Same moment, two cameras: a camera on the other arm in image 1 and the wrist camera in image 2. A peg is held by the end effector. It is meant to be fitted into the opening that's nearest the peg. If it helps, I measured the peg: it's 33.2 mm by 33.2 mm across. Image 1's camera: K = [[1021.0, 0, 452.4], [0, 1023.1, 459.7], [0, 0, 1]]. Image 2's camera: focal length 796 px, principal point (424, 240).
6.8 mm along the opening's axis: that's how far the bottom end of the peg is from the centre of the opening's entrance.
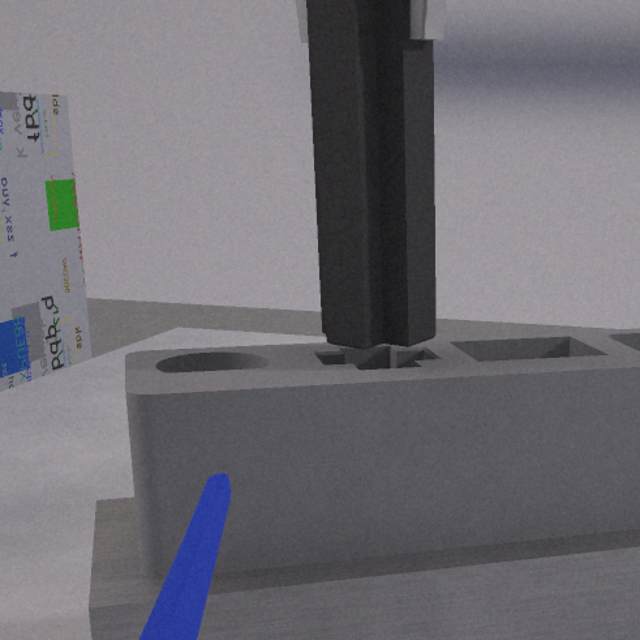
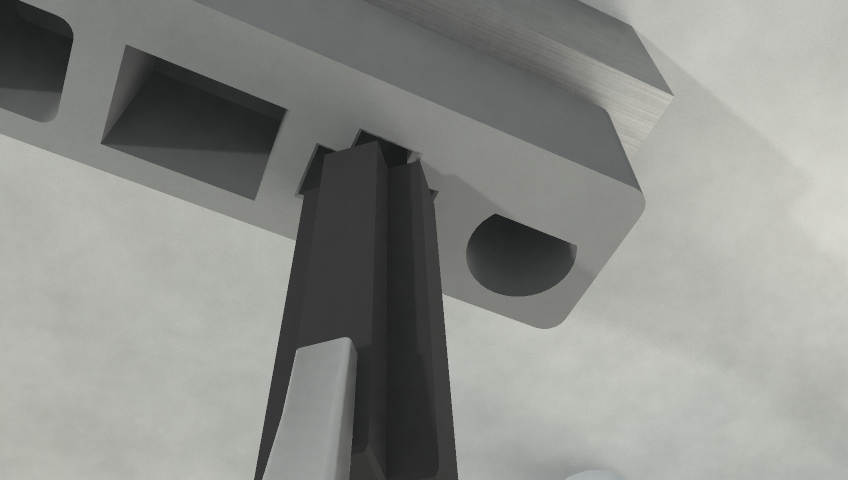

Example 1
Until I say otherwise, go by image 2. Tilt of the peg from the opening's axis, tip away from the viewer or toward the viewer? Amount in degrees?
1.1 deg away

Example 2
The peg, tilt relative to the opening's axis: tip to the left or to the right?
left

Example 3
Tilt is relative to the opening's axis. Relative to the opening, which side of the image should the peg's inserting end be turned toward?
Right

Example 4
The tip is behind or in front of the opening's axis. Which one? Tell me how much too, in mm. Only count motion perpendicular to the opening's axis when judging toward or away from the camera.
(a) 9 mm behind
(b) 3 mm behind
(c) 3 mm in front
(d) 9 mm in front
c

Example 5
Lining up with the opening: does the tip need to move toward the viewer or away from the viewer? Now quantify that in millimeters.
3 mm away
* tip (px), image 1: (378, 336)
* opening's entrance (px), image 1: (377, 355)
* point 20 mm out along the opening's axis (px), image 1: (376, 292)
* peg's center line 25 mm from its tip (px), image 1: (376, 256)
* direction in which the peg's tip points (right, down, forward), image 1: [0.00, 0.94, 0.34]
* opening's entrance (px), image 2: (366, 193)
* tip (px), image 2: (370, 196)
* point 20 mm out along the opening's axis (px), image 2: (361, 232)
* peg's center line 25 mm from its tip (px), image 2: (368, 247)
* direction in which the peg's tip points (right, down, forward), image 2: [-0.03, -0.56, 0.83]
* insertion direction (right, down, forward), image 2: [0.00, -0.57, 0.82]
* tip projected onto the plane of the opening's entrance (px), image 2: (371, 184)
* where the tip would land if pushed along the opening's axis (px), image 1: (378, 358)
